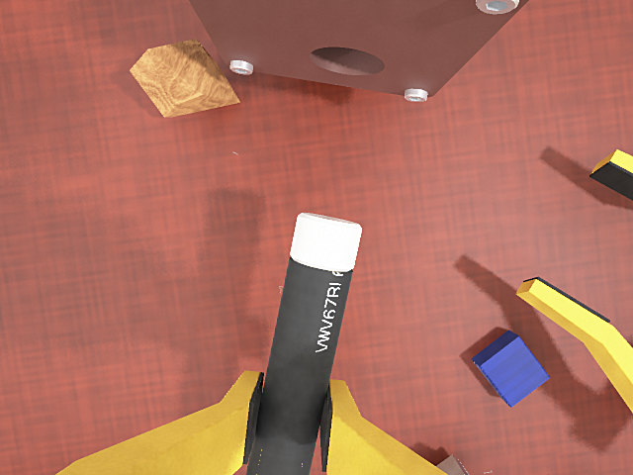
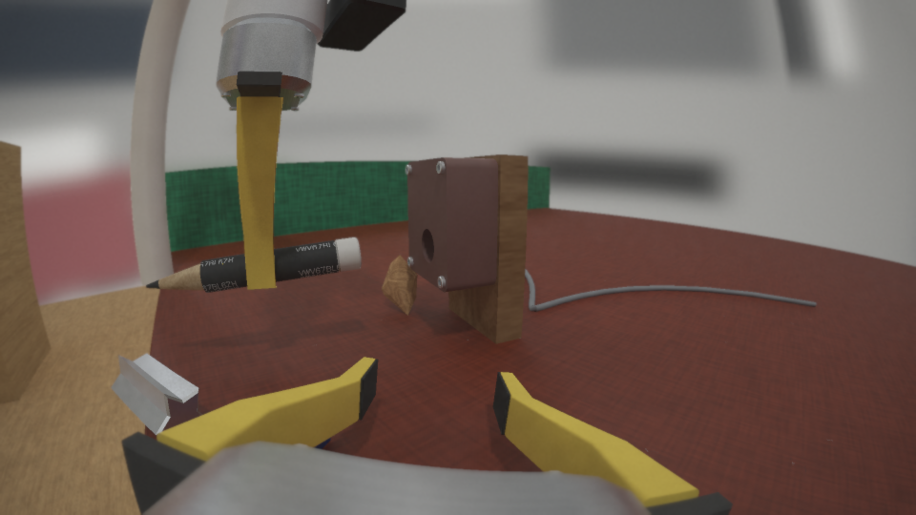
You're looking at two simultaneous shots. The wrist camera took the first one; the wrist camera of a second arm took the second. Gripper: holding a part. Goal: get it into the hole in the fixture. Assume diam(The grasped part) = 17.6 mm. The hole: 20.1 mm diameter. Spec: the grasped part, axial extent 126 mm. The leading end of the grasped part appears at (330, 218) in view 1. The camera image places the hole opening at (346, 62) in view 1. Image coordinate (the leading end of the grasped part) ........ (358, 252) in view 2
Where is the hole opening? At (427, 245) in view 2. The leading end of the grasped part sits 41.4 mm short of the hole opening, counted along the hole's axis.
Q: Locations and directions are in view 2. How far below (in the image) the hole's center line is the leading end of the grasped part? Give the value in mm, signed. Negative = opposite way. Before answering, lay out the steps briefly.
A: Leading end at (358, 252), hole at (427, 245)
Gap along the axis ≈ 41.4 mm
Pushed straight in, it lands at (428, 246)
Its miss has a component of 0.8 px toward the bottom of the picture
Scale that way ≈ 1.71 px/mm
Offset = 0.8 / 1.71 = 0.5 mm
Final answer: 0.5

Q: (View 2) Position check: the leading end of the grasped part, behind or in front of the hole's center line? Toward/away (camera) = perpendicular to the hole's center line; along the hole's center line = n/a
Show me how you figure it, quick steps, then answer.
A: View 2: leading end at (358, 252), hole at (427, 245)
View 1: leading end at (330, 218), hole at (346, 62)
Let g be the gap along the axis, d the offset away from view 2's camera, and s the offset downward in view 2
s ≈ 0.5 mm
In view 2 it looks 38.1 mm out along the axis: 0.94 g + 0.35 d = 38.1
In view 1 it looks 2.0 mm across the axis (right is positive): -0.98 d + 0.18 s = 2.0
Solving: g = 41.3 mm, d = -1.9 mm
Final answer: in front

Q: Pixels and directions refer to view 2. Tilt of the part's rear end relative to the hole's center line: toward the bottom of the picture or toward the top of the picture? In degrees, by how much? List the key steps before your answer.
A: Leading end at (358, 252)
50 mm back along its center line: (269, 266)
If it were straight, that would be at (268, 261)
The difference has a component of 4.8 px toward the bottom of the picture
At about 1.89 px/mm, that's 4.8 / 1.89 = 2.5 mm
Its rear end leans asin(2.5 / 50) = 3° that way, so its leading end points toward the top of the picture
Final answer: down, 3 degrees

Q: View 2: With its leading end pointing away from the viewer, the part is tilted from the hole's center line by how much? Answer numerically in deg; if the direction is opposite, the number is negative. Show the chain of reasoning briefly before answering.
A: If it were straight, the part would be seen about 80° from end-on
It's seen about 84° from end-on
Its rear end leans 84 - 80 = 4° away from the viewer, so its leading end points toward the viewer
Final answer: -4
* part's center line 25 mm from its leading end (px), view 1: (312, 308)
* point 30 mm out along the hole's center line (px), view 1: (329, 174)
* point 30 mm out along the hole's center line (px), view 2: (377, 250)
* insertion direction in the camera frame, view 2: [0.90, -0.09, 0.42]
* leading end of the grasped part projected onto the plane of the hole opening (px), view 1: (354, 63)

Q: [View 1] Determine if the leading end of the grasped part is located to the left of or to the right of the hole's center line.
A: right

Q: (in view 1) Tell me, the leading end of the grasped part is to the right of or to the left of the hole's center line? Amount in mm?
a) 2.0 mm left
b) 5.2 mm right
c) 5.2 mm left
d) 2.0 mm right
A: d

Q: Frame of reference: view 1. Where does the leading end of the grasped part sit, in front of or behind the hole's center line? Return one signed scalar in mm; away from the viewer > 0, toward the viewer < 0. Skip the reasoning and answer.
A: 0.1
